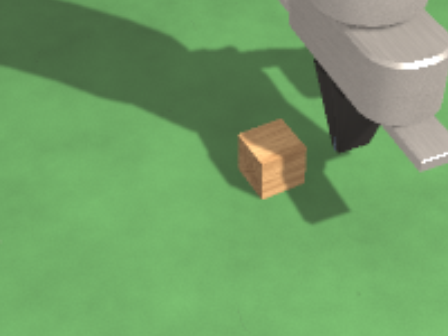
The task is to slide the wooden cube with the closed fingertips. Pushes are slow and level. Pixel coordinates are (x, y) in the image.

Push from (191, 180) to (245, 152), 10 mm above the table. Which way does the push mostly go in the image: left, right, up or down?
right

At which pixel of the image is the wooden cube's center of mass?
(271, 158)

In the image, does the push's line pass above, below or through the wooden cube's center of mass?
Above it

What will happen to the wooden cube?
It slides, and turns clockwise by about 30° (seen from above).
